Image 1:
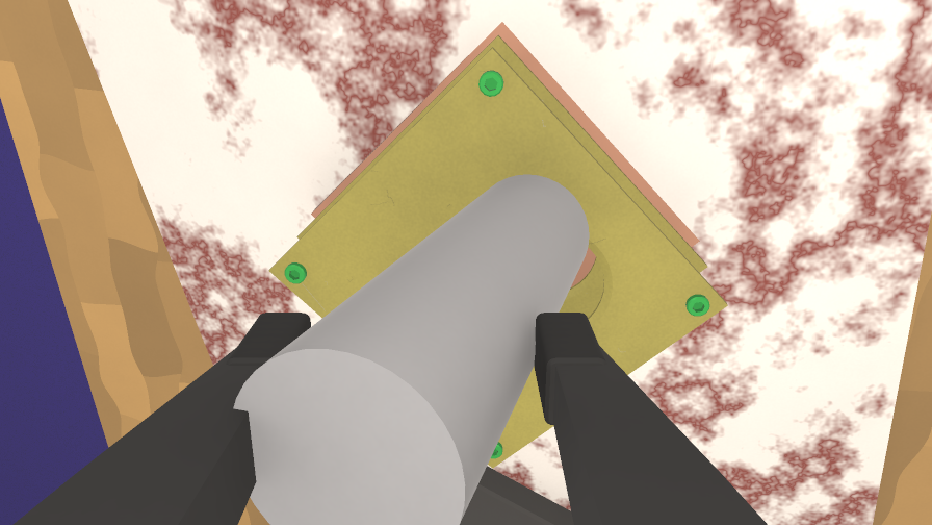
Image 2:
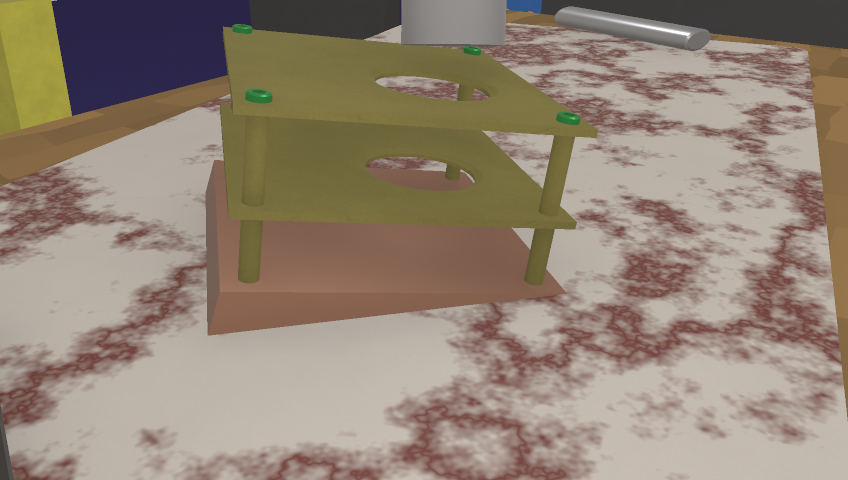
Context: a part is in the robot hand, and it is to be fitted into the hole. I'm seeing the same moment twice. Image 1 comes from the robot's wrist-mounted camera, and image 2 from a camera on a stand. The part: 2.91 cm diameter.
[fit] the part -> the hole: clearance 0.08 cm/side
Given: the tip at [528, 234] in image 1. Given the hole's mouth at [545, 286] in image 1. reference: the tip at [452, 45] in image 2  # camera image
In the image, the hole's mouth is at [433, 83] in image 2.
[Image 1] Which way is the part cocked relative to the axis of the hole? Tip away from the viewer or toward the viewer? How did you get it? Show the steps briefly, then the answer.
Tip at [528, 234]
50 mm back along its center line: [467, 309]
If it were straight, that would be at [524, 341]
The difference has a component of 26.9 px toward the viewer
At about 4.96 px/mm, that's 26.9 / 4.96 = 5.4 mm
Its rear end leans asin(5.4 / 50) = 6° that way, so its tip points away from the viewer
Answer: Away
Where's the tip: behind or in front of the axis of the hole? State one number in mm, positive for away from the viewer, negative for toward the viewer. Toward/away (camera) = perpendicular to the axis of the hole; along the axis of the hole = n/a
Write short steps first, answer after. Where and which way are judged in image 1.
Image 1: tip at [528, 234], hole at [545, 286]
Image 2: tip at [452, 45], hole at [433, 83]
Let g be the gap along the axis, d the offset away from image 1's camera, and s the offset to the right in image 1
s ≈ -4.3 mm
In image 1 it looks -12.8 mm out along the axis: 0.45 g + 0.89 d + 0.02 s = -12.8
In image 2 it looks 11.1 mm out along the axis: 0.98 g - 0.19 d - 0.09 s = 11.1
Solving: g = 7.4 mm, d = -18.0 mm
Answer: -18.0
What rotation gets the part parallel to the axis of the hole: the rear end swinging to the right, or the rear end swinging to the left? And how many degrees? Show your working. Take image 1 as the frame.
Tip at [528, 234]
50 mm back along its center line: [467, 309]
If it were straight, that would be at [524, 341]
The difference has a component of 56.2 px to the left
At about 5.68 px/mm, that's 56.2 / 5.68 = 9.9 mm
Its rear end leans asin(9.9 / 50) = 11° that way, so its tip points to the right
Answer: Right, 11 degrees
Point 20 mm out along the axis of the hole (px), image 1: [545, 325]
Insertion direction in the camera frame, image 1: [0.10, -0.42, 0.90]
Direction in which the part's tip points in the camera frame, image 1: [0.30, -0.30, 0.91]
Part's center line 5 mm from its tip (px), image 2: [453, 26]
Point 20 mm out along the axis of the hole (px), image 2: [444, 5]
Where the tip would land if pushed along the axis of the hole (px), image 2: [448, 71]
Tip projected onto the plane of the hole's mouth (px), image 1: [529, 222]
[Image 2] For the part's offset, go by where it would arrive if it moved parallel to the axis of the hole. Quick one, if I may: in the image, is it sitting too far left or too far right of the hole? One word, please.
right
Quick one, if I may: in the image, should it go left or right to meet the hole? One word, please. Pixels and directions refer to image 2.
left
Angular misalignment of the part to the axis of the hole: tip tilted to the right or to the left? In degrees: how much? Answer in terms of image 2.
Right, 8 degrees
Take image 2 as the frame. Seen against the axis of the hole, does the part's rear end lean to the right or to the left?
Left
